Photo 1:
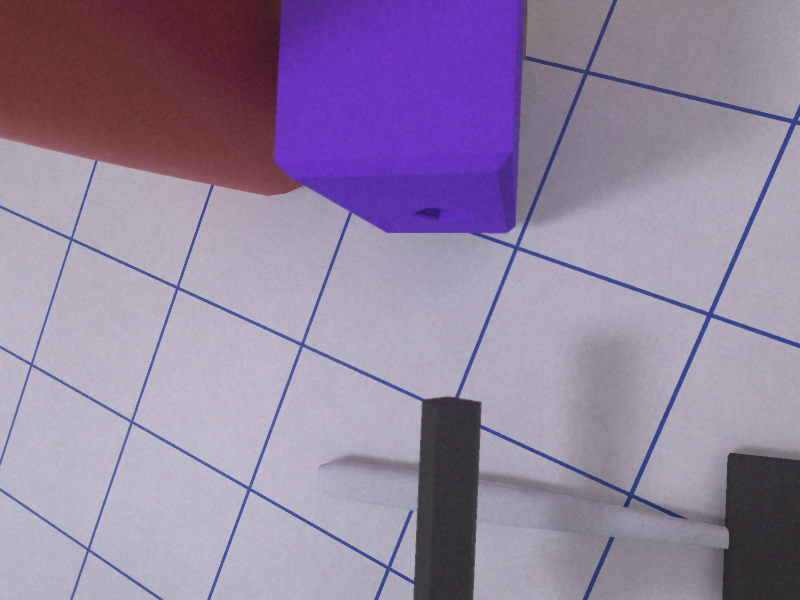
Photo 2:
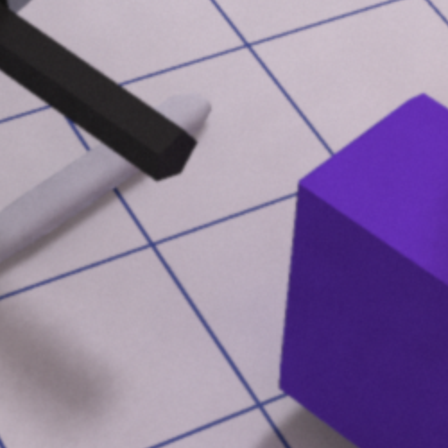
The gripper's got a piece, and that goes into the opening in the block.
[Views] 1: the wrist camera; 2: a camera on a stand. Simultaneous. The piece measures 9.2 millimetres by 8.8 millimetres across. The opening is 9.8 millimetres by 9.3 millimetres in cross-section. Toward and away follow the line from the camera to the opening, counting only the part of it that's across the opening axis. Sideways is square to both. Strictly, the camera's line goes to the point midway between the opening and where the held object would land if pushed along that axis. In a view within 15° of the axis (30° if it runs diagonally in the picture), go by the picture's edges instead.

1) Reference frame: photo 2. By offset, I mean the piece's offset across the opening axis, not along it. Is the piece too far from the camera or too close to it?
Too close to the camera, by 4.1 mm.
